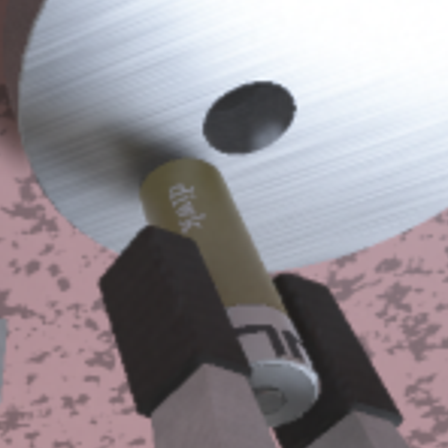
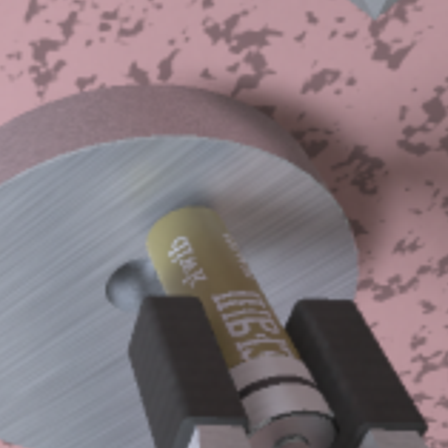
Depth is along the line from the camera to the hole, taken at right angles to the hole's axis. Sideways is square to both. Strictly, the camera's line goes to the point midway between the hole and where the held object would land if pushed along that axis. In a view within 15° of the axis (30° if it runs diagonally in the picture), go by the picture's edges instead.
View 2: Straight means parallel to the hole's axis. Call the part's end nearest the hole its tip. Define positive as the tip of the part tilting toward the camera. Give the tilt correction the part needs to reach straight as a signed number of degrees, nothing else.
-2
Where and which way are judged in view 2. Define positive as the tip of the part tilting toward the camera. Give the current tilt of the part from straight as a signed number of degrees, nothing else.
2
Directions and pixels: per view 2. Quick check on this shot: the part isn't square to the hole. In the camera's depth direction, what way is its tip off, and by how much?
Toward the camera, 2°
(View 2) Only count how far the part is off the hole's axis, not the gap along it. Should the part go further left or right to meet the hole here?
left
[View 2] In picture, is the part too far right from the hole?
Yes
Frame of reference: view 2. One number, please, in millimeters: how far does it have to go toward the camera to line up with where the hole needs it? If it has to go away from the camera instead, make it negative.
-12.1 mm
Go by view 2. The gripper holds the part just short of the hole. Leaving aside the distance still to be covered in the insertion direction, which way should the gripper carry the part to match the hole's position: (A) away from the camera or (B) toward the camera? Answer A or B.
A
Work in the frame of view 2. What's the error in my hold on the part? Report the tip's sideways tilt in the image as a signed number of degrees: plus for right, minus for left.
-3°
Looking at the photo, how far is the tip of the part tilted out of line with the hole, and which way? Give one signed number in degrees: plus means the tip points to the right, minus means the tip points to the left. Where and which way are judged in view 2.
-3°
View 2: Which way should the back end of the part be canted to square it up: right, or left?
It should be canted left.
